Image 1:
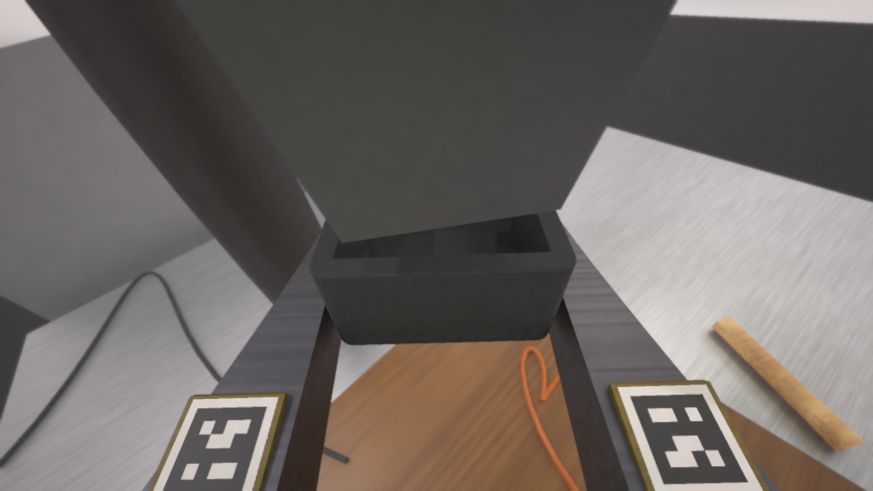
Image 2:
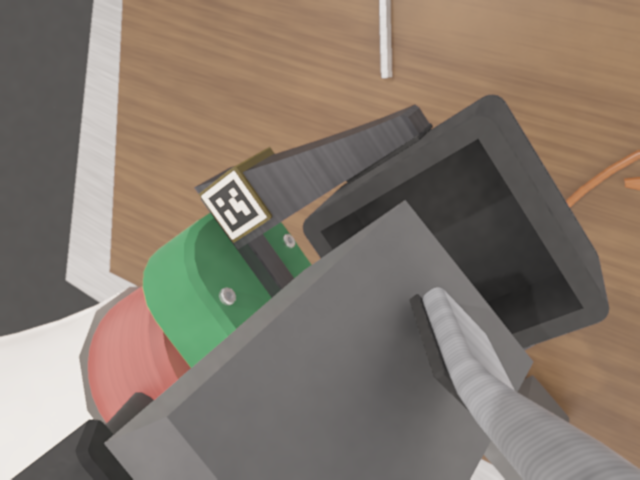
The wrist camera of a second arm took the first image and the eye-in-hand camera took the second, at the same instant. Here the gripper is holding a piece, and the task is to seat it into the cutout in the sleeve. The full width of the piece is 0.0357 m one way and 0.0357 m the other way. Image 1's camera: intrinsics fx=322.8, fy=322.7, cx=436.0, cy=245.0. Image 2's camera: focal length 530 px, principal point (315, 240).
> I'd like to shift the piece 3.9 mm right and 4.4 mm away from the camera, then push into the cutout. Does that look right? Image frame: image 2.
No. That move goes the wrong way. Swing the piece's back end 12.5 degrees right and 15.0 degrees towards the camera, pivoting on its leading end. Roll it 7.2 degrees clockwise, as seen from its back end. Shift the piece 3.9 mm right and 4.4 mm towards the camera. Then slide it straight in.
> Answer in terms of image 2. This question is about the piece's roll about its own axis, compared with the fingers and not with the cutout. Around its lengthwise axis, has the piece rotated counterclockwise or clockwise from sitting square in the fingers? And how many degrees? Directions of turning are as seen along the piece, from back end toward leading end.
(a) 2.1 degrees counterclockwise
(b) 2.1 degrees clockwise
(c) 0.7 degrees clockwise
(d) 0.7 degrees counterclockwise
b
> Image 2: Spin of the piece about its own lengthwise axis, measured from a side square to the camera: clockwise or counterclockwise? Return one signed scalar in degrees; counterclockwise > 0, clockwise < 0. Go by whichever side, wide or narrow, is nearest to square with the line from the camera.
-17.0
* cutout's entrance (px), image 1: (439, 191)
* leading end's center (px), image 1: (435, 143)
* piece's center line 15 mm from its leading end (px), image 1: (431, 68)
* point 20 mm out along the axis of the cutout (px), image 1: (436, 103)
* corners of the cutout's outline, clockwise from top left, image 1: (364, 151), (512, 145), (551, 251), (332, 258)
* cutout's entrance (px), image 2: (442, 267)
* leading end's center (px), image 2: (404, 310)
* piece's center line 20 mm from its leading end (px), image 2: (347, 376)
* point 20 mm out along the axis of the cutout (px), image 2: (425, 313)
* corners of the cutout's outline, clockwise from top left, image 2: (320, 231), (478, 138), (583, 308), (414, 369)
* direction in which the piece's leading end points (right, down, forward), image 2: [0.60, -0.50, 0.63]
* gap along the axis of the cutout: 14.9 mm
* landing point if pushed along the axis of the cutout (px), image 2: (419, 276)
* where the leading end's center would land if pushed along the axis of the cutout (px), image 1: (438, 207)
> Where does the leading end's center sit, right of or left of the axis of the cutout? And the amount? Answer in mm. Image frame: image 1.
0.4 mm left
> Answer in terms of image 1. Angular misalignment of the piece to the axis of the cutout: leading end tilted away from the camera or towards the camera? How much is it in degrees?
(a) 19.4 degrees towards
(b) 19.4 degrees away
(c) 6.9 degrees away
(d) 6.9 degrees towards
b
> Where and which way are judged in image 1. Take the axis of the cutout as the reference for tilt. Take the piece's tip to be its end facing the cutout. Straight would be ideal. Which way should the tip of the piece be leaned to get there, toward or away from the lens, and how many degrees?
Toward the lens, 19.4°
